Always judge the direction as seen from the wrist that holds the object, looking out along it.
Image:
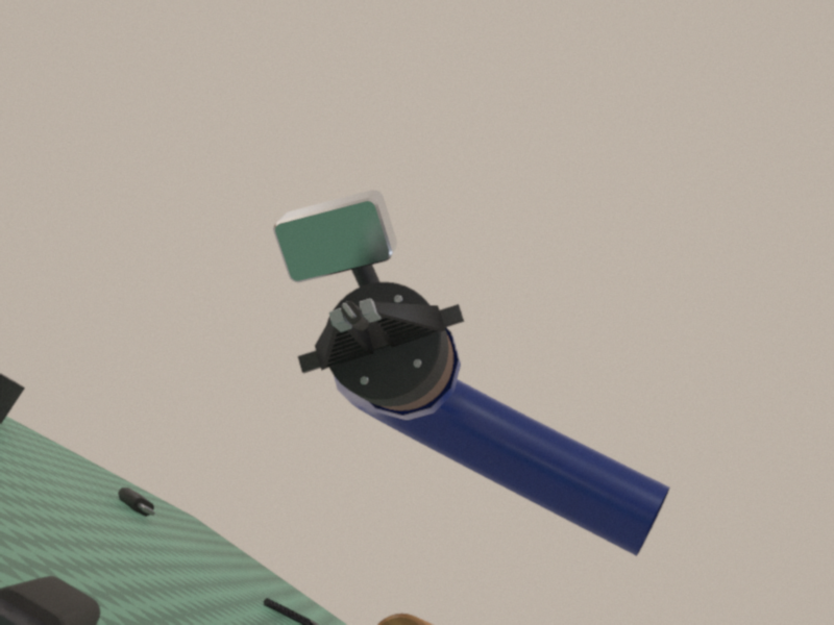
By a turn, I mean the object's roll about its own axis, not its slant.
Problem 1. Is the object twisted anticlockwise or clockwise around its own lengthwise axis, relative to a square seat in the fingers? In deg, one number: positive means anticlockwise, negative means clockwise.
-18
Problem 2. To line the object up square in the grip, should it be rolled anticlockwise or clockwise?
anticlockwise
